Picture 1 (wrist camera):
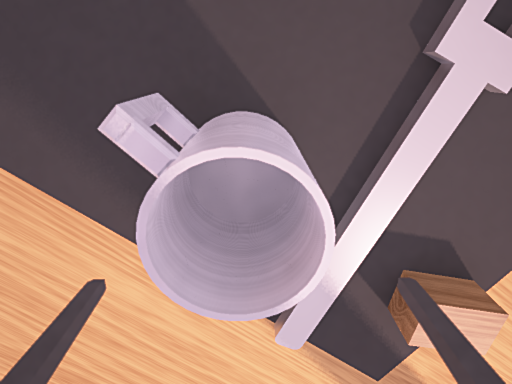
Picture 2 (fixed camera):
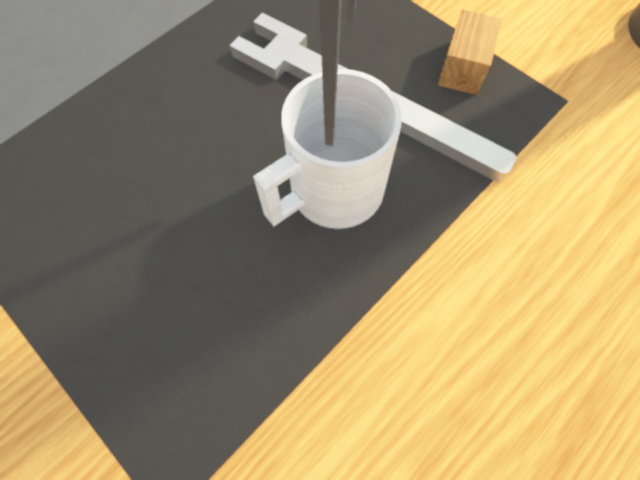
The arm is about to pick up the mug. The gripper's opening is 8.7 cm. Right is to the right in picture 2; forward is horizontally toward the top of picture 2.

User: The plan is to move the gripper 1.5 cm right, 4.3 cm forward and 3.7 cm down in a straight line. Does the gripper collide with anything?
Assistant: No.
